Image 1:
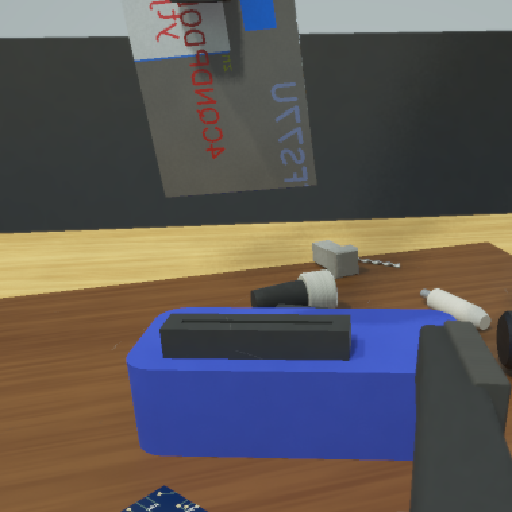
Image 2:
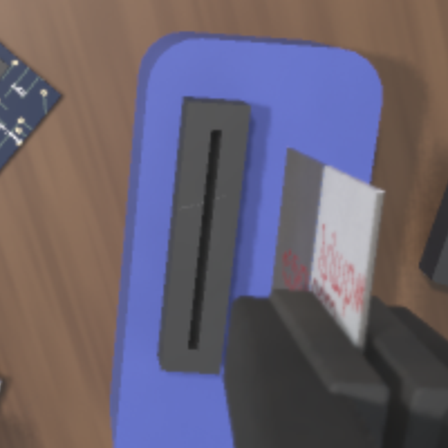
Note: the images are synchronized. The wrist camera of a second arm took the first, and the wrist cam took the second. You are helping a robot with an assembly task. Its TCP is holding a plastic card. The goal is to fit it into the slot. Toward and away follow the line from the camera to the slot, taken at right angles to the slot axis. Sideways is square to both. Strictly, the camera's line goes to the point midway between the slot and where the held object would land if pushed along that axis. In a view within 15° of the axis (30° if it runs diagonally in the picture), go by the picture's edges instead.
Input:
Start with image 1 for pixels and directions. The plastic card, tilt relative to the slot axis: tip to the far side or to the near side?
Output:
far side
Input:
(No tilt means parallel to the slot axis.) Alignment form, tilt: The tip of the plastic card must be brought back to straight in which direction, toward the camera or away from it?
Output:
The tip must be brought back 3.3° toward the camera.
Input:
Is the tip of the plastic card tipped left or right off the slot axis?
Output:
right
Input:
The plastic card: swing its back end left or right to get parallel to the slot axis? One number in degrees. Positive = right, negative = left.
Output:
+5.5
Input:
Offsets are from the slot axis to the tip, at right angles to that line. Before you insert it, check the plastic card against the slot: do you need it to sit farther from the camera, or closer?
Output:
Closer
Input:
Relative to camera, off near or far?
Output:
Far
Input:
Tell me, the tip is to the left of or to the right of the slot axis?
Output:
left
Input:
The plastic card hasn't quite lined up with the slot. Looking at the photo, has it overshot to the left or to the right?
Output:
It has overshot to the left.
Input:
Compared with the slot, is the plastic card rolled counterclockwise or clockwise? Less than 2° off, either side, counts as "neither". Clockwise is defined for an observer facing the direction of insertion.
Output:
neither
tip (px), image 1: (240, 191)
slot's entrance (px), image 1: (256, 321)
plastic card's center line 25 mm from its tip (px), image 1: (228, 119)
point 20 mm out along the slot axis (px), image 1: (253, 270)
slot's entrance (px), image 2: (204, 243)
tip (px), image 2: (274, 279)
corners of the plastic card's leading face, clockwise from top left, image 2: (286, 154), (290, 154), (262, 400), (258, 399)
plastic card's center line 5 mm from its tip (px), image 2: (277, 284)
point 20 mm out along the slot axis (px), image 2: (215, 263)
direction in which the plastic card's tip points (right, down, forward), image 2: [0.07, -0.19, 0.98]
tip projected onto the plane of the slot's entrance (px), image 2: (239, 229)
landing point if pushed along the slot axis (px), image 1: (250, 313)
